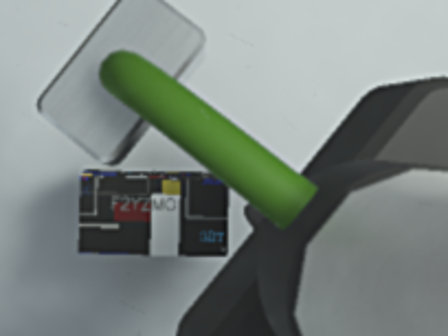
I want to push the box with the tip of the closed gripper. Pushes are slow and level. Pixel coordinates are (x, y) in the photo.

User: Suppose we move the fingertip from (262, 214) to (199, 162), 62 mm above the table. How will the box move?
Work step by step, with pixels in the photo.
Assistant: In the photo, it goes mostly left.
The center of mass is at (149, 209). Projected to the push's height, it's at (152, 213).
The push's line passes above the center of mass.
Pushing left, above the center of mass, turns it counterclockwise.
Answer: It slides, and turns counterclockwise by about 30° (seen from above).
